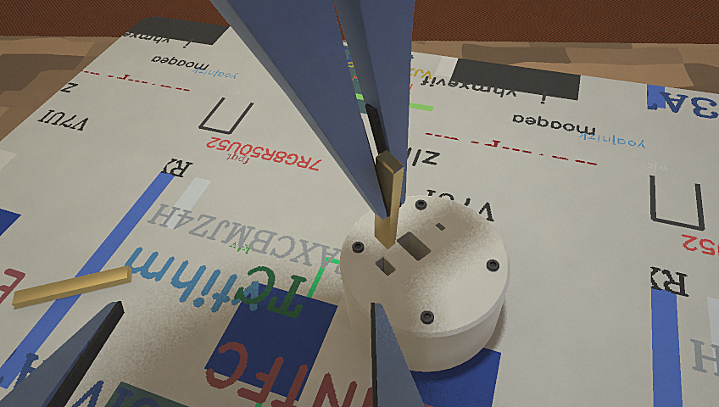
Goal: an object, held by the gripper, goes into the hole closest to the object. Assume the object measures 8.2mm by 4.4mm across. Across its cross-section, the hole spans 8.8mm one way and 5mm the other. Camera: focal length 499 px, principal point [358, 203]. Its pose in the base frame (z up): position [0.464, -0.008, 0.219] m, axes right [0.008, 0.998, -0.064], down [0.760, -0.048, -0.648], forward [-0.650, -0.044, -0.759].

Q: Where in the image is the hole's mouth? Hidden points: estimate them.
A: [385, 265]
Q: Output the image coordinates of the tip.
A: [384, 240]
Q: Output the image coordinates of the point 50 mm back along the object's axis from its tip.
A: [388, 175]
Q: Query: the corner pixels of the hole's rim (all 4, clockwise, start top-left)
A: [374, 262], [383, 256], [396, 269], [387, 275]
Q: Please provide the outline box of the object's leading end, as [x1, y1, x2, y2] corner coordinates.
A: [375, 230, 394, 249]
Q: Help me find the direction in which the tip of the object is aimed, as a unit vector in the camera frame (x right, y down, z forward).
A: [0.02, 0.48, 0.88]
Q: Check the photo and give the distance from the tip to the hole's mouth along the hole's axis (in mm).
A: 19.3 mm
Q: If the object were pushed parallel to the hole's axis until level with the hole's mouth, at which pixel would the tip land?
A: [385, 266]
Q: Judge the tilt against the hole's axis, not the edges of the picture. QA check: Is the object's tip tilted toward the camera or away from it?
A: The tip is tilted 12° away from the camera.
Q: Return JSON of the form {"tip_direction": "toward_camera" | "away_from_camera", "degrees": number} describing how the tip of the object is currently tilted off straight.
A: {"tip_direction": "away_from_camera", "degrees": 12}
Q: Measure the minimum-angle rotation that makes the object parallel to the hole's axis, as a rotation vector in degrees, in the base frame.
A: [2, -12, 0]
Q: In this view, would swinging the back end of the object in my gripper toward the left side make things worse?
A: No
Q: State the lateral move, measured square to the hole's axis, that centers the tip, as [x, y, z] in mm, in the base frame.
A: [-0.1, -0.2, 0.0]
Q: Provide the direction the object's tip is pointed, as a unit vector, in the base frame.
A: [-0.21, -0.04, -0.98]
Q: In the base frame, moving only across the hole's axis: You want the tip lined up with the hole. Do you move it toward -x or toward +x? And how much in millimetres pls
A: -x, 0.1 mm
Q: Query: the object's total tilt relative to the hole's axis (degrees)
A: 12°
